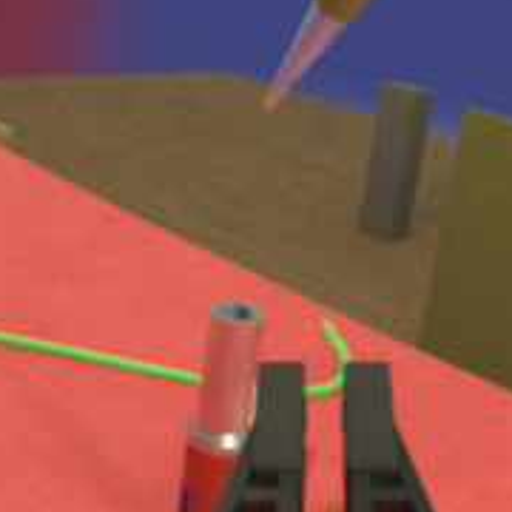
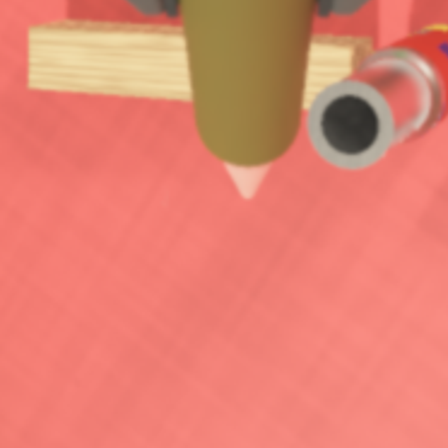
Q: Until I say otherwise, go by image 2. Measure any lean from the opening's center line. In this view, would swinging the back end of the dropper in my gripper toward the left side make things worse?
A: No
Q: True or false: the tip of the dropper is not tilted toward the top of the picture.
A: True
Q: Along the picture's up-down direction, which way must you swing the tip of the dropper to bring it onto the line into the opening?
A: Upward
